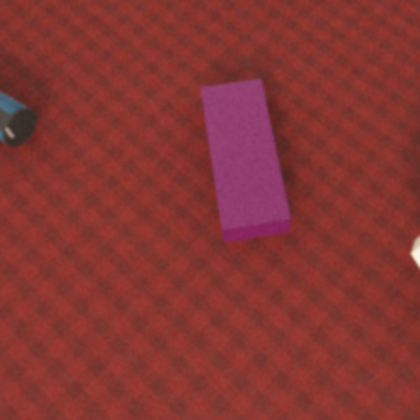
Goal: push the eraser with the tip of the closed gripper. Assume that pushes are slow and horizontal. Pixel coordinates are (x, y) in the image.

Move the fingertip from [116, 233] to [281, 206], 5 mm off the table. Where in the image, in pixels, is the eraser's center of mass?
[243, 157]

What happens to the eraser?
It slides, and turns counterclockwise by about 35° (seen from above).
